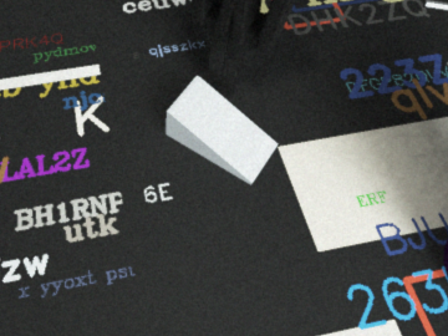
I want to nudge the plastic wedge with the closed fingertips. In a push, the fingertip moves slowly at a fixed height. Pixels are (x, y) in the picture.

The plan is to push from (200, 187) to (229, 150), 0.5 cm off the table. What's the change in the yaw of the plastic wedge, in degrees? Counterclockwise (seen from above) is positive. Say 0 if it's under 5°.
29
